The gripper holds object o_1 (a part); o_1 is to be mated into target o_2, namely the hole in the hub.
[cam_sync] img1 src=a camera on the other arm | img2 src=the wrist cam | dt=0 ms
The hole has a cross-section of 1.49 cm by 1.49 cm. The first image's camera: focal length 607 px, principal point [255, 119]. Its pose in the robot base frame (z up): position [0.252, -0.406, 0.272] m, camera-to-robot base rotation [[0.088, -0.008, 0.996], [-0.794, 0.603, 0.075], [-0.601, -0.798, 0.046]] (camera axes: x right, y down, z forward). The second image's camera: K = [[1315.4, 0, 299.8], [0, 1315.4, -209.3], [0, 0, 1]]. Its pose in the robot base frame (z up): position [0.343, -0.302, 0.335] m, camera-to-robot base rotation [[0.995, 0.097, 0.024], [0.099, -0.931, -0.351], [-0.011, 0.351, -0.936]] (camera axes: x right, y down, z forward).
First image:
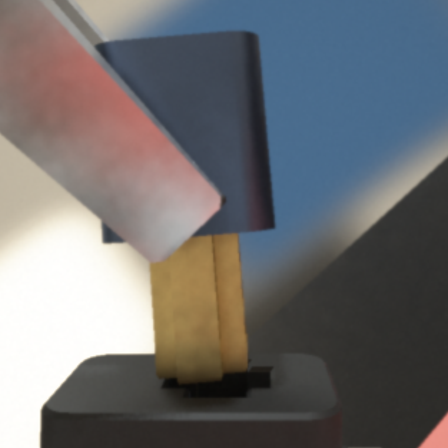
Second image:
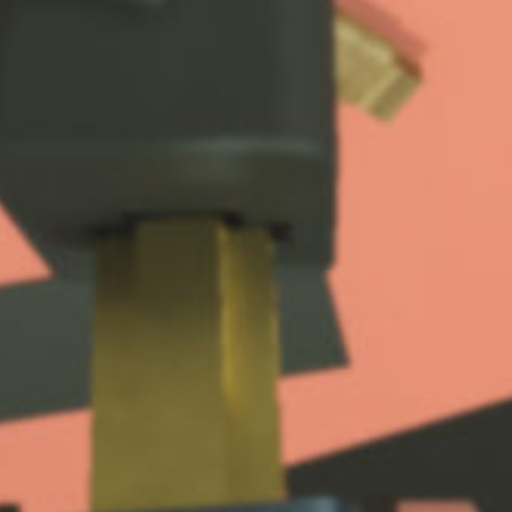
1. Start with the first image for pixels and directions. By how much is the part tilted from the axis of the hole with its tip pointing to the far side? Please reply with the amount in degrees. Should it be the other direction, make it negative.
-3

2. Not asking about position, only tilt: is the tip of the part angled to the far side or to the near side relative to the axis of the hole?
Near side

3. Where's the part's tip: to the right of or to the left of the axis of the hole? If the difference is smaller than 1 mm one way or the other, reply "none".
Left

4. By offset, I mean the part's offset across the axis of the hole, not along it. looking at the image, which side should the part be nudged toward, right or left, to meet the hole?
right
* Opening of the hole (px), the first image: [220, 376]
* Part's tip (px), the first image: [204, 369]
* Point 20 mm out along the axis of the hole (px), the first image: [221, 239]
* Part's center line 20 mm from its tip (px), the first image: [194, 232]
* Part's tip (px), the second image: [186, 245]
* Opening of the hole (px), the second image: [190, 239]
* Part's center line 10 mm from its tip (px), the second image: [188, 383]
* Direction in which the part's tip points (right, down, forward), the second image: [-0.07, -0.79, 0.61]
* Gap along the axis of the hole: 1 mm
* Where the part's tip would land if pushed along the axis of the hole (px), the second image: [186, 231]
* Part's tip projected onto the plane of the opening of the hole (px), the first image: [204, 376]
